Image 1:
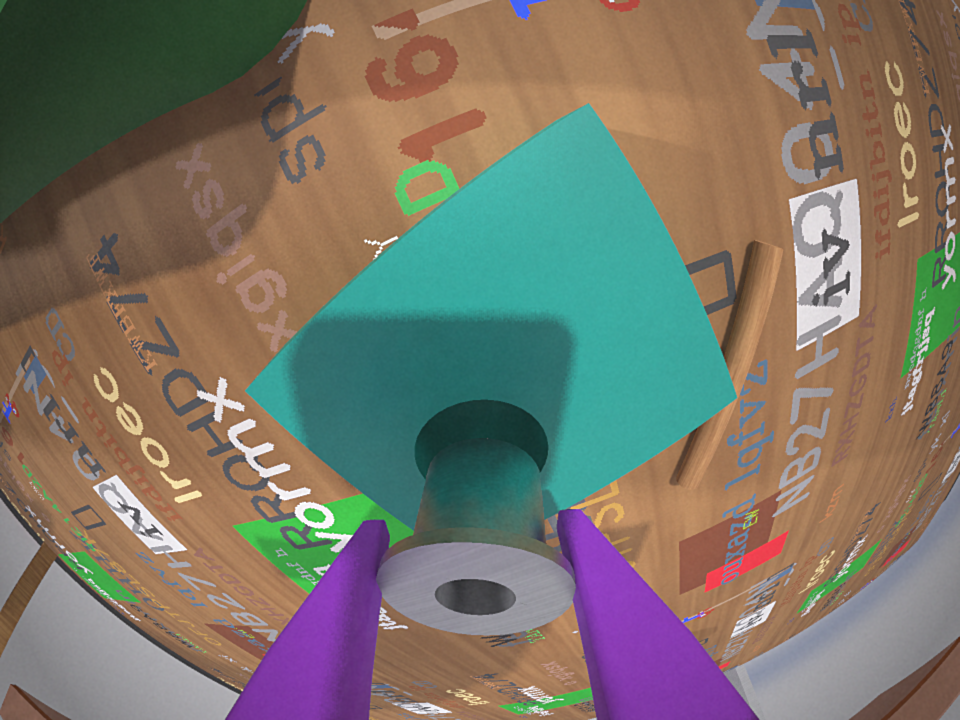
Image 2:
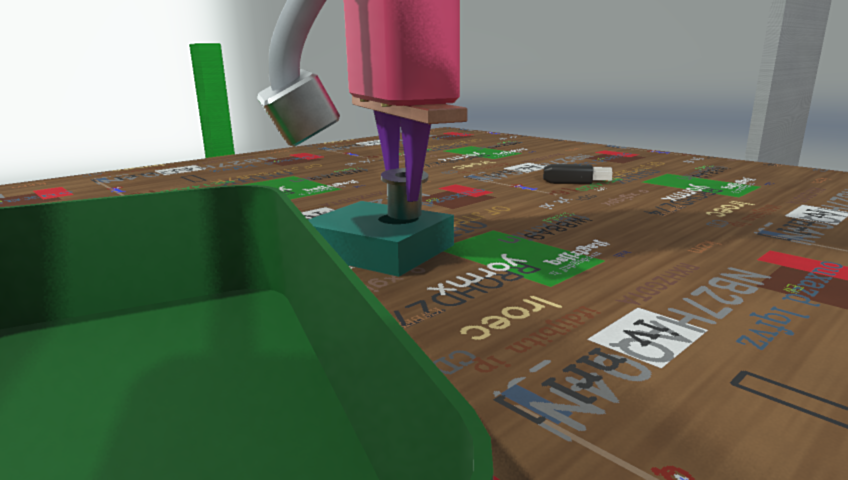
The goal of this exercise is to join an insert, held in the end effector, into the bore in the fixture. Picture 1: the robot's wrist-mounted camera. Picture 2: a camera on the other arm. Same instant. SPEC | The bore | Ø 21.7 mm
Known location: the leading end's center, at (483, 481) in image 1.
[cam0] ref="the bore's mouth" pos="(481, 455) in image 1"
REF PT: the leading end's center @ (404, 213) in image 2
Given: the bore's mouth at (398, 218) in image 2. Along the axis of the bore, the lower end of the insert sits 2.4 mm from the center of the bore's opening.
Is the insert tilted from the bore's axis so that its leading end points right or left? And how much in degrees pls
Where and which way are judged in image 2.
left, 1.7 deg

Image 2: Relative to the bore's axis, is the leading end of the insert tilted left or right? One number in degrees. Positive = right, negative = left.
-1.7

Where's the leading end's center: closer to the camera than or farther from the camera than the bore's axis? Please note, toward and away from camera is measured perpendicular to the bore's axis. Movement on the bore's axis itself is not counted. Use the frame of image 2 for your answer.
farther

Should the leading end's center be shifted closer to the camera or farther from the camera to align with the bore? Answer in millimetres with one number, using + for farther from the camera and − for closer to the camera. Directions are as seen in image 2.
-1

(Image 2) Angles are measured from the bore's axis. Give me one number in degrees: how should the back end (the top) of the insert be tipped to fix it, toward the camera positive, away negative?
-5.3°

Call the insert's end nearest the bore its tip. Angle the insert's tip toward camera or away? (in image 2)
toward

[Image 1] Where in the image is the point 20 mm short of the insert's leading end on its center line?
(475, 589)

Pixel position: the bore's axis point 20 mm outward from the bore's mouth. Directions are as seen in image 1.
(489, 559)

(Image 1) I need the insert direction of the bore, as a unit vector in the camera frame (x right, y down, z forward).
[-0.04, -0.45, 0.89]

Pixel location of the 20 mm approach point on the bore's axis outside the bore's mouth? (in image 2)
(397, 181)

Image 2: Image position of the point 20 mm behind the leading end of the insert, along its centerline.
(404, 177)

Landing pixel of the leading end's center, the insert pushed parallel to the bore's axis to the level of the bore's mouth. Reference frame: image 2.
(404, 217)

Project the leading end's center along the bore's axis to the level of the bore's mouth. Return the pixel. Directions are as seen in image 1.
(483, 471)

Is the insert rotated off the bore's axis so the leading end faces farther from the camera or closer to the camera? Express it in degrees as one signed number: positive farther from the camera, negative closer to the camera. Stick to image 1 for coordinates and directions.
+0.3
